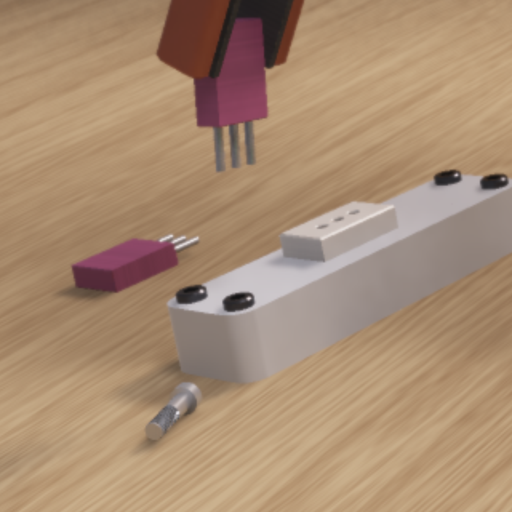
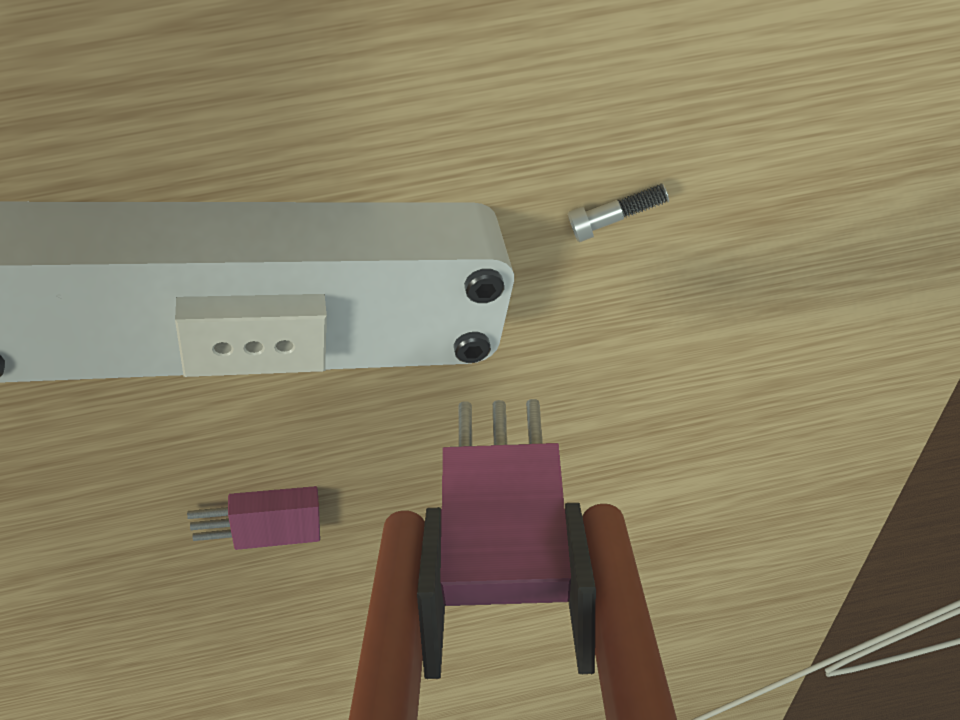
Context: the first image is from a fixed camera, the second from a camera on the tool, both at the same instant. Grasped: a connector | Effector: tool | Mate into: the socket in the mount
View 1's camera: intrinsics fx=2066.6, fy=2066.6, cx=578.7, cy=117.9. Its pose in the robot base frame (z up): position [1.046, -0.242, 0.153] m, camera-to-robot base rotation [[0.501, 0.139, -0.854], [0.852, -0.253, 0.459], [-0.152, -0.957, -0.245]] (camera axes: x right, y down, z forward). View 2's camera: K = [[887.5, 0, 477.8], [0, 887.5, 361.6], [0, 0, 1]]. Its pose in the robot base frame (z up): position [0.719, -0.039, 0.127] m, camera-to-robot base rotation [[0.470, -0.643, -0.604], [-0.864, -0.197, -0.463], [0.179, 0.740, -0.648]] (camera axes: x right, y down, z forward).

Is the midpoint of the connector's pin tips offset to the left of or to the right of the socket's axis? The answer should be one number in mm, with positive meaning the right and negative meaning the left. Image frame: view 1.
-19.5

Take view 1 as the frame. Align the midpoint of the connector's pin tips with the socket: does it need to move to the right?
yes

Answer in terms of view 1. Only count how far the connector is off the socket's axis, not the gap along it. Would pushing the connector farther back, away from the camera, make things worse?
No

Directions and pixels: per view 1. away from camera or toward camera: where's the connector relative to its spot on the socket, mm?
toward camera, 32.4 mm
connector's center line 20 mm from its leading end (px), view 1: (229, 73)
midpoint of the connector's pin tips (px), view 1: (236, 167)
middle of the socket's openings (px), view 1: (337, 219)
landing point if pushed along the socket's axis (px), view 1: (258, 276)

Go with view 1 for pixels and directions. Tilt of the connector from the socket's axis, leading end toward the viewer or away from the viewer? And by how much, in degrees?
toward, 6.4°
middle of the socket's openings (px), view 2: (254, 348)
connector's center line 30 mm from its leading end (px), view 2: (505, 586)
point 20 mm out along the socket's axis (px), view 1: (321, 136)

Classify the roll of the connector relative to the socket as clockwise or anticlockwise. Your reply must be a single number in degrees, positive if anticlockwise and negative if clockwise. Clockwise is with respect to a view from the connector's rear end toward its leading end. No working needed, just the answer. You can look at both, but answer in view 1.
10.6

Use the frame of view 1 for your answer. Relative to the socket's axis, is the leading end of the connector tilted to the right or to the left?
left

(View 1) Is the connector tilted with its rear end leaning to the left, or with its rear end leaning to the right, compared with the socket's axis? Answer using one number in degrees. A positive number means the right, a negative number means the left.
7.2
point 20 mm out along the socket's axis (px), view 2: (256, 442)
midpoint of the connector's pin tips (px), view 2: (499, 404)
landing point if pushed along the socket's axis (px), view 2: (470, 291)

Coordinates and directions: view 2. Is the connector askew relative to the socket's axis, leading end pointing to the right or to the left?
right

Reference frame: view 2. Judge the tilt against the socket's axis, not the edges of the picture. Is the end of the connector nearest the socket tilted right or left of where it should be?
right

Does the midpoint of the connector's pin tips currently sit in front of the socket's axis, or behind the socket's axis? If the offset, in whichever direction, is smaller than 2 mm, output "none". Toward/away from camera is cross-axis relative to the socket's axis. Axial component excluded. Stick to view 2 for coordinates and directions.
in front

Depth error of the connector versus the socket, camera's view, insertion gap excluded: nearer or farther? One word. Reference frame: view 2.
nearer
